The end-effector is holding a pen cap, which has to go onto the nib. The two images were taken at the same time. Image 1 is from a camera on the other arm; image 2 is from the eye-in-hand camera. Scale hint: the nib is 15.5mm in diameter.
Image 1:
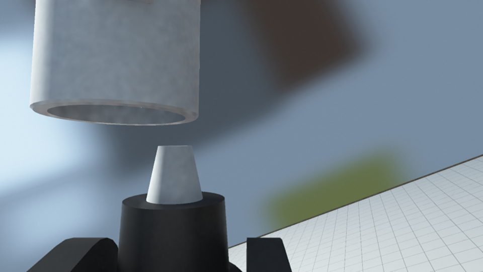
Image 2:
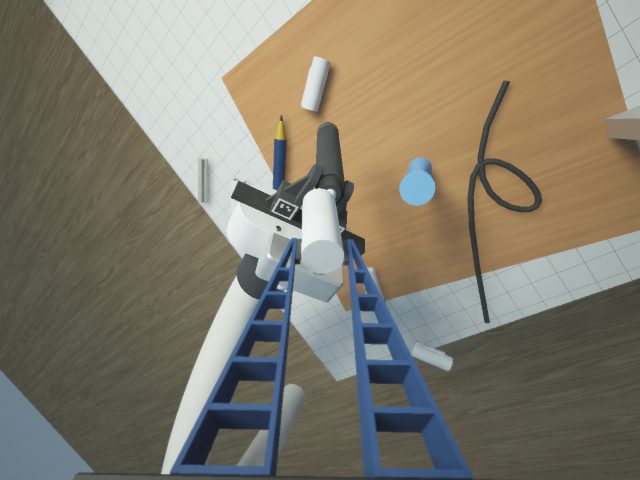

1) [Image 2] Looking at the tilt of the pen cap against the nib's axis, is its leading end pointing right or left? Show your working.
Leading end at (319, 203)
50 mm back along its center line: (322, 252)
If it were straight, that would be at (318, 257)
The difference has a component of 4.3 px right
At about 2.09 px/mm, that's 4.3 / 2.09 = 2.1 mm
Its back end leans asin(2.1 / 50) = 2° that way, so its leading end points left
Answer: left
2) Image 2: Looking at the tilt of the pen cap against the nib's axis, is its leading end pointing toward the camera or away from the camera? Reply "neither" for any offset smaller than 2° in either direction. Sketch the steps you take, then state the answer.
If it were straight, the pen cap would be seen about 31° from end-on
It's seen about 28° from end-on
Its back end leans 31 - 28 = 3° toward the camera, so its leading end points away from the camera
Answer: away
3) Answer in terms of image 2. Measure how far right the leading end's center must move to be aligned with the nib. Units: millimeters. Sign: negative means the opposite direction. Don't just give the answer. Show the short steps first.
Leading end at (319, 203), nib at (330, 200)
Gap along the axis ≈ 3.9 mm
Pushed straight on, it lands at (319, 200)
Its miss has a component of 11.4 px left
Scale that way ≈ 1.6 px/mm
Offset = 11.4 / 1.6 = 7.1 mm
Answer: 7.1
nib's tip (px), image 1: (175, 145)
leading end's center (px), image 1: (121, 116)
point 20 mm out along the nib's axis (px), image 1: (175, 3)
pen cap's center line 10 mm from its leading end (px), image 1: (123, 41)
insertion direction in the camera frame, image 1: [0.00, 1.00, -0.01]
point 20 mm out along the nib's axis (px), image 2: (331, 218)
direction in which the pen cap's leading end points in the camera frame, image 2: [-0.03, -0.57, 0.82]
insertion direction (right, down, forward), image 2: [0.01, -0.62, 0.78]
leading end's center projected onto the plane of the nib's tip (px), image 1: (121, 146)
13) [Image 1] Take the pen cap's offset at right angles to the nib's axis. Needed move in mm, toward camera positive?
-1.4 mm
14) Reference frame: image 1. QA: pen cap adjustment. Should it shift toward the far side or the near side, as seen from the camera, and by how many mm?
Far side, 1.4 mm
